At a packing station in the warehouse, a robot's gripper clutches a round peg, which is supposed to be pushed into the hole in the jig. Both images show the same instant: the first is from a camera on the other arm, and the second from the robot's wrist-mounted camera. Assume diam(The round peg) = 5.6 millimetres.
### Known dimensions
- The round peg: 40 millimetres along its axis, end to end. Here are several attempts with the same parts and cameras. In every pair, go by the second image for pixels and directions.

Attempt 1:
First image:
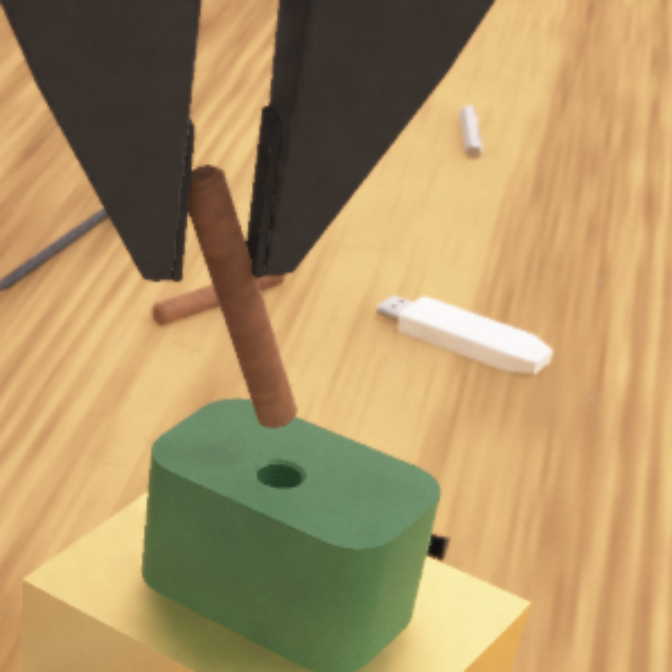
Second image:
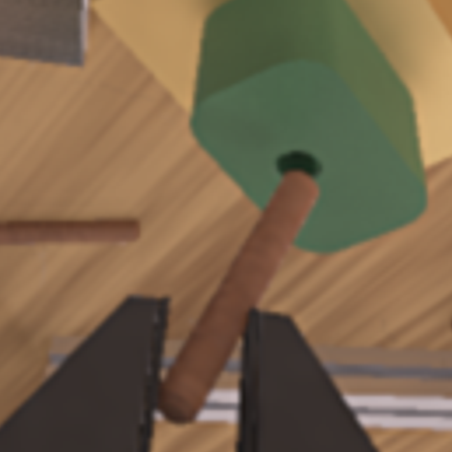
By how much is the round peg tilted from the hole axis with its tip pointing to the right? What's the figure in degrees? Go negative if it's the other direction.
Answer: 22

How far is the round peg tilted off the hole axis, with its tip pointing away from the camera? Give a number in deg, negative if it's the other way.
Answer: 3

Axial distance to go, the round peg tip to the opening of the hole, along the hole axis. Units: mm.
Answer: 6.6 mm

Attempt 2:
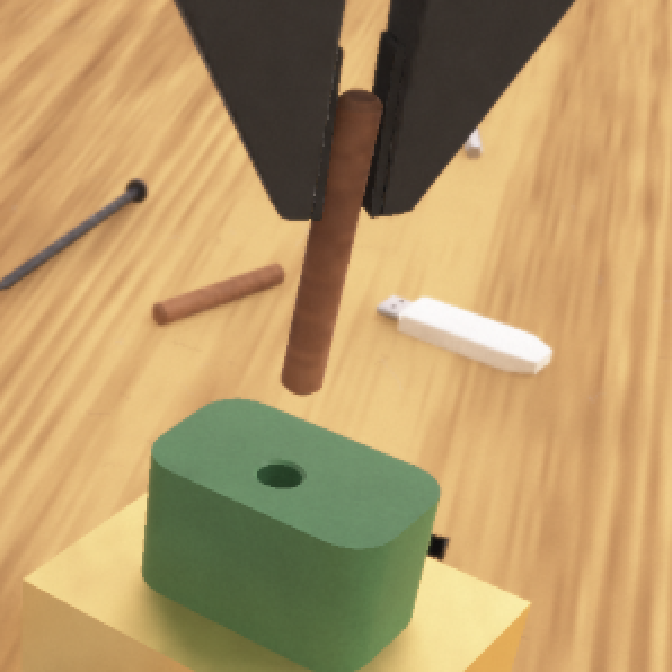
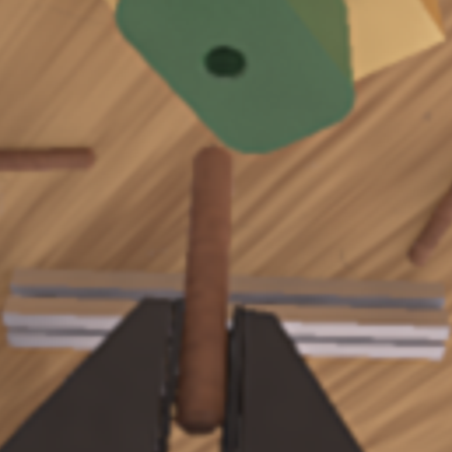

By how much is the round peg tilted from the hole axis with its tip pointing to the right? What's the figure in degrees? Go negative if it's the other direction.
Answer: -1

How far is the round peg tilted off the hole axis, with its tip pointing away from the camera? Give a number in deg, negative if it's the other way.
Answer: -3

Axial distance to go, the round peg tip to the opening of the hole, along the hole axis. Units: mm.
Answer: 15.9 mm
